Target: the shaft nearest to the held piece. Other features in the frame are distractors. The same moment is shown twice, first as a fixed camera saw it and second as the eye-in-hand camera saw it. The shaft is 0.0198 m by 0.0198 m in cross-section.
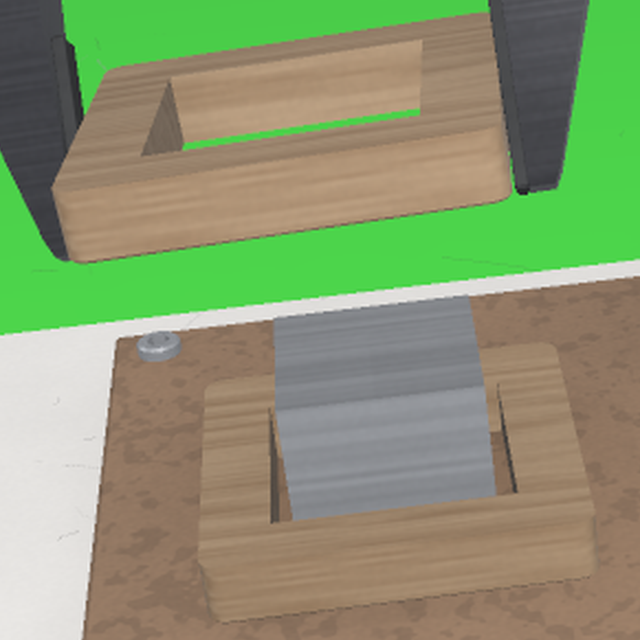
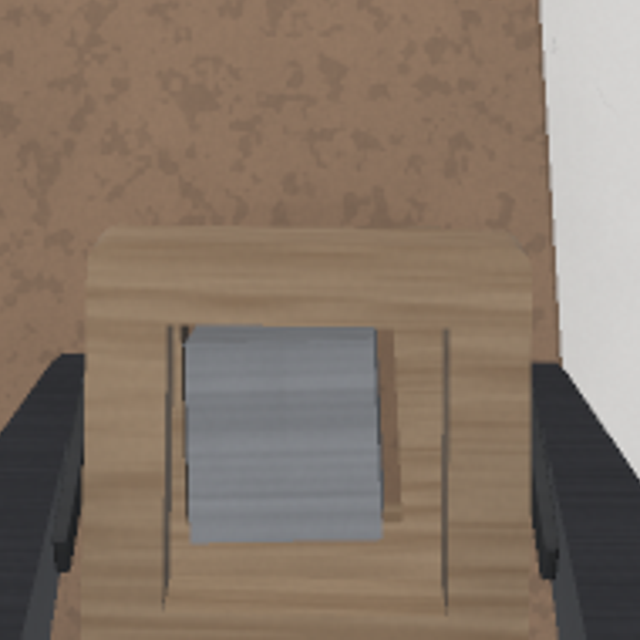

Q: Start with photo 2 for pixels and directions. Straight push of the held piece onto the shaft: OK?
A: No. Tilt the held piece's rear end 3° to the left and 5° toward the top of the picture, pivoting on its leading end. Turn it 3° anticlockwise, as seen from its rear end. Shift the held piece 4 mm to the left and 6 mm toward the bottom of the picture. Then push it straight on.
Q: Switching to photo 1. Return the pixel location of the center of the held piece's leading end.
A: [301, 164]
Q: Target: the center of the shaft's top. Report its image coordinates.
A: [375, 350]
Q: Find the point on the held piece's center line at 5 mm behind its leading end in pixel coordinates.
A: [291, 110]
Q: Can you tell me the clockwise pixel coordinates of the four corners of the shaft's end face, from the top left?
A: [273, 317], [468, 294], [484, 386], [275, 411]
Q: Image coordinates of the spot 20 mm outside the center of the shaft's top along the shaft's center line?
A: [350, 160]
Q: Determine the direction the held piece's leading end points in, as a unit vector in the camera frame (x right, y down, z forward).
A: [0.14, 0.88, 0.46]
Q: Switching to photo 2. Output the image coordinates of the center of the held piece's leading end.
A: [306, 441]
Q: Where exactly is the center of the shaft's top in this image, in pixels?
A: [282, 440]
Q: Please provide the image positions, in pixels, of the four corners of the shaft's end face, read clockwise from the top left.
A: [184, 344], [373, 339], [382, 539], [190, 543]
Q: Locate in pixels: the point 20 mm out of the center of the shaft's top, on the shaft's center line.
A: [264, 505]
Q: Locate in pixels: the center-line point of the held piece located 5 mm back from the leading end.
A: [306, 463]
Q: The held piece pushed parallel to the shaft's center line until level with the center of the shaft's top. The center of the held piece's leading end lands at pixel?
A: [320, 377]
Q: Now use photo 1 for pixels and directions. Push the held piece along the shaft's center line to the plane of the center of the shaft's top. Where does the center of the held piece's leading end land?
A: [334, 385]
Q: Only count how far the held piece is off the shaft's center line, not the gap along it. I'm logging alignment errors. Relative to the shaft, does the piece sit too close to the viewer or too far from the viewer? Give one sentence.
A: It sits too close to the viewer.
